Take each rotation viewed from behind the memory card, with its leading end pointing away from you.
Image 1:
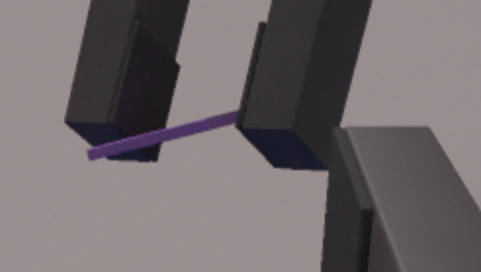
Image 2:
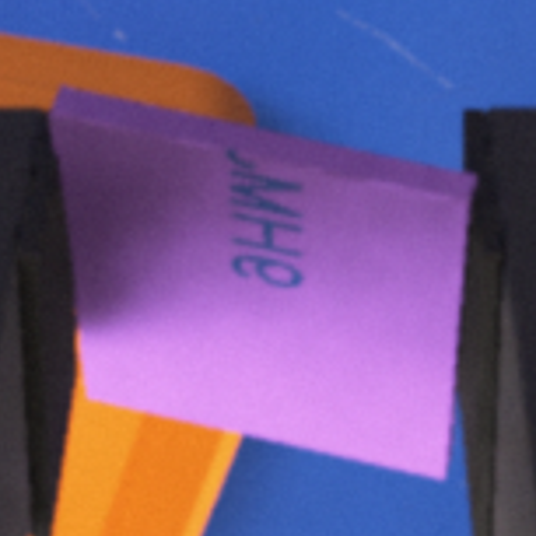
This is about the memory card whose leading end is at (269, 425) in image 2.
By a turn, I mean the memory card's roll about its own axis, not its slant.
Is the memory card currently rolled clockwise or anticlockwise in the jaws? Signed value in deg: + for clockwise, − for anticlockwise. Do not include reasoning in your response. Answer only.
+15
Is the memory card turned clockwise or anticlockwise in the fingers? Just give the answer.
clockwise
